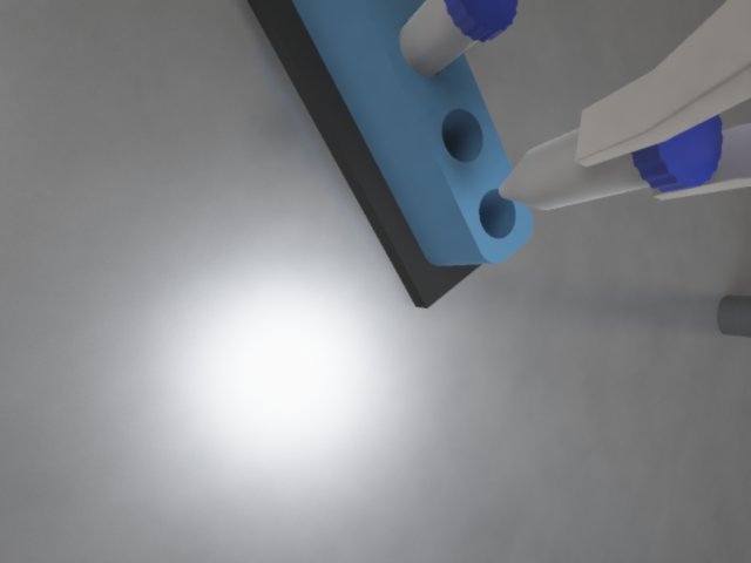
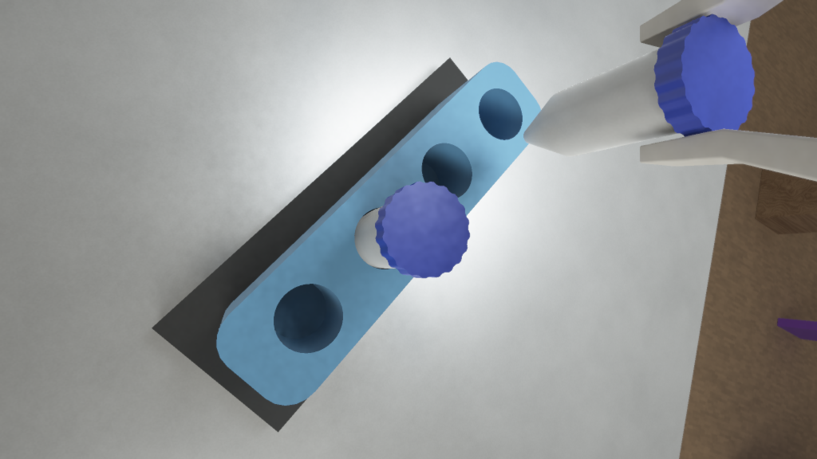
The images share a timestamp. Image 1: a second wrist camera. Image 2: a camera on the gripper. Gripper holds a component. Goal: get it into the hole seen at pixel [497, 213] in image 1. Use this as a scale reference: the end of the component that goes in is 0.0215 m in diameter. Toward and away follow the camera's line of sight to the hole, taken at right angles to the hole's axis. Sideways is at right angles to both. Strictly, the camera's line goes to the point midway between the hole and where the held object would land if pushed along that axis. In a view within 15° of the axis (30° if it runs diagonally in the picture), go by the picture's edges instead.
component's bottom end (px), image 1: [504, 191]
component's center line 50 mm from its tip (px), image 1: [631, 149]
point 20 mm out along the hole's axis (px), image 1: [534, 206]
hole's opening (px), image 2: [501, 114]
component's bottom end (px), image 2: [529, 136]
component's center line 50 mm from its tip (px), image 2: [659, 94]
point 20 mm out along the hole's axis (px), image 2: [533, 95]
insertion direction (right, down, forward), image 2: [-0.39, 0.09, 0.92]
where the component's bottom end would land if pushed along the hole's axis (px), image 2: [499, 149]
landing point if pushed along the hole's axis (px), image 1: [472, 199]
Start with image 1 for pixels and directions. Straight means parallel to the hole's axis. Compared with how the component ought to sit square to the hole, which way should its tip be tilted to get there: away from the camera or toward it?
Toward it
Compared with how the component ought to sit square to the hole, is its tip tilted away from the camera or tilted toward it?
Away from the camera
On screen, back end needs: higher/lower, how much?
Lower, 2.3°
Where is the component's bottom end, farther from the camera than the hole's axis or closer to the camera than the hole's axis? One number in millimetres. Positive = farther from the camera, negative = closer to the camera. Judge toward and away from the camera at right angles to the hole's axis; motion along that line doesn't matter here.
-13.1
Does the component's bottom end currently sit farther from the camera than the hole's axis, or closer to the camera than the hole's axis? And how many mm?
closer, 13.1 mm
